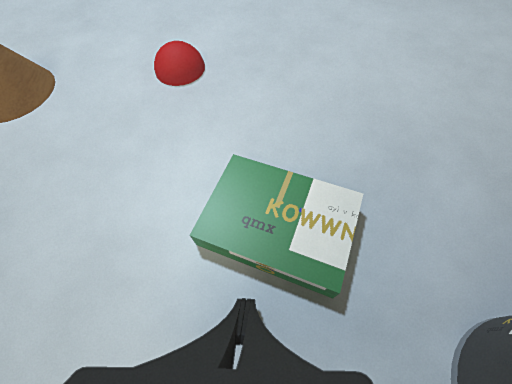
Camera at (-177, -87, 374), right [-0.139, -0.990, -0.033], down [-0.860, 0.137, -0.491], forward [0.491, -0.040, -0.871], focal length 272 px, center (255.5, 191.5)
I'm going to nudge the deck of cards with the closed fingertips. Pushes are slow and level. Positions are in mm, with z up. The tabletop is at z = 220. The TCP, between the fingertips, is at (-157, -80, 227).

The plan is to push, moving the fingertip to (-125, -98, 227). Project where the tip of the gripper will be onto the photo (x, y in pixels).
(271, 238)

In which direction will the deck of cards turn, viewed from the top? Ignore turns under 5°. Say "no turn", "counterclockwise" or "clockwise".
no turn
